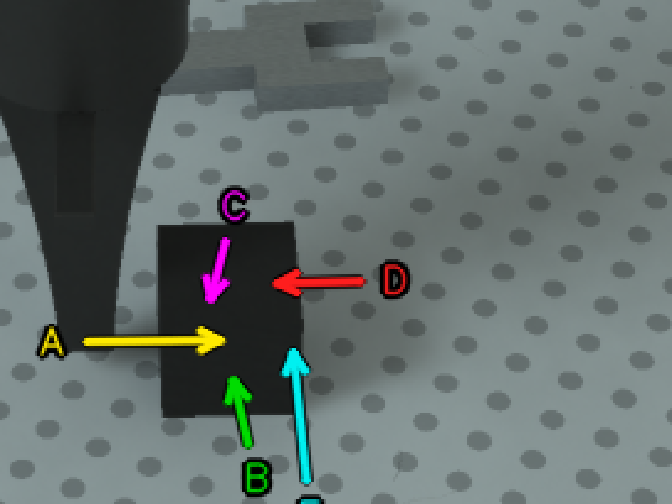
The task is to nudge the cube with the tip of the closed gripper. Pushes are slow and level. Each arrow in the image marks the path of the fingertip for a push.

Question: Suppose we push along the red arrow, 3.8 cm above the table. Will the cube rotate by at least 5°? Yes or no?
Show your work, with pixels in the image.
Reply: The push goes from (360, 281) to (277, 283).
In the image, it goes mostly left.
The center of mass is at (227, 319). Projected to the push's height, it's at (228, 284).
The push's line passes through the center of mass.
Pushing left, through the center of mass, slides it with almost no turn.
Answer: No
